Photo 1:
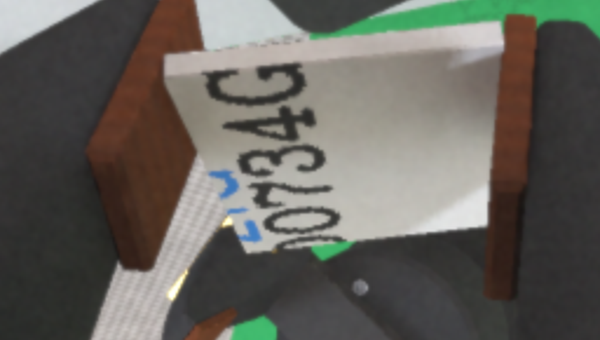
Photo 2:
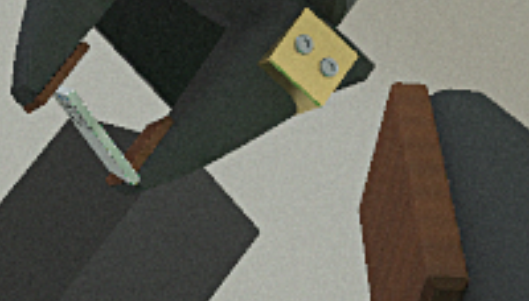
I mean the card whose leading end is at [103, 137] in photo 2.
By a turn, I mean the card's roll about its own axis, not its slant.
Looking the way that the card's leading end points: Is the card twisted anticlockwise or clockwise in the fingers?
anticlockwise

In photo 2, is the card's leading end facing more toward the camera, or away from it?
toward
